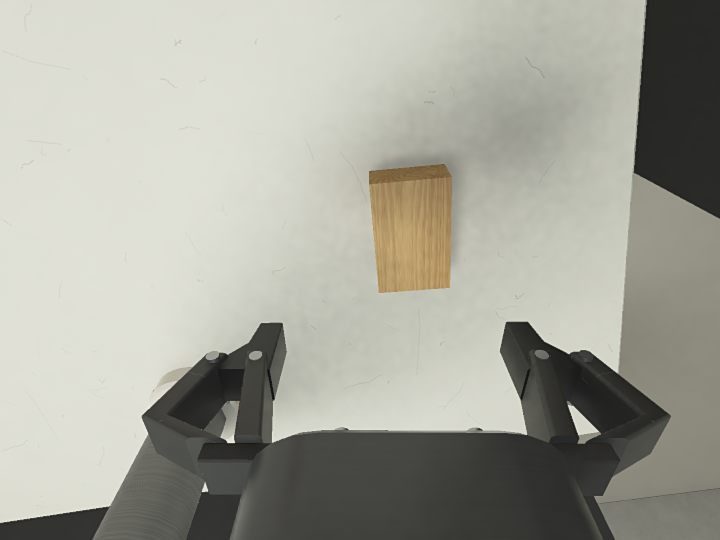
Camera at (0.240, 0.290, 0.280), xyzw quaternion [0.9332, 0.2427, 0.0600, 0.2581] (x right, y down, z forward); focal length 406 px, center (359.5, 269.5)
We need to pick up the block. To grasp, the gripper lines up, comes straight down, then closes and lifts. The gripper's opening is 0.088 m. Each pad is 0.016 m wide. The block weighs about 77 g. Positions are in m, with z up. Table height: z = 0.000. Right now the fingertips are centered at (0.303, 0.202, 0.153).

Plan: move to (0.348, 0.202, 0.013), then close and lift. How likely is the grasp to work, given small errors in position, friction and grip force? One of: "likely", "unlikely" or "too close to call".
too close to call
